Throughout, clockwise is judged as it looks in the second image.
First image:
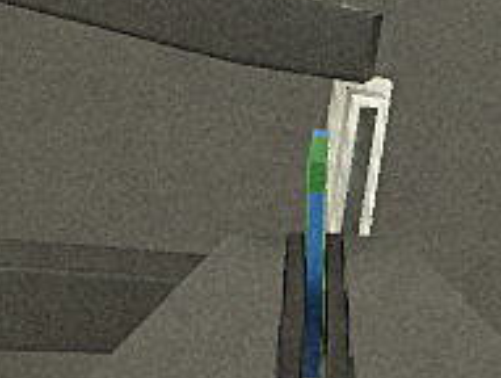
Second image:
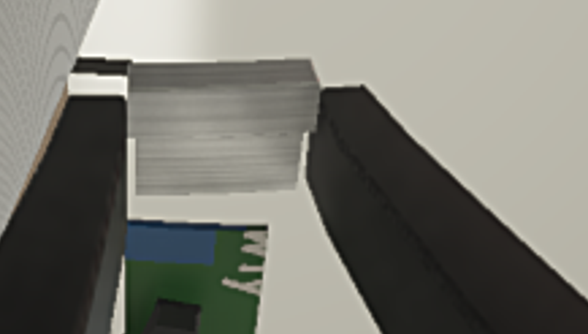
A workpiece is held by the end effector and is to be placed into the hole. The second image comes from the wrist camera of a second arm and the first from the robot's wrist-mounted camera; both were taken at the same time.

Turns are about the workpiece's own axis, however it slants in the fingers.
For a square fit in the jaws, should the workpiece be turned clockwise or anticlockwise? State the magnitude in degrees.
1.7 degrees clockwise
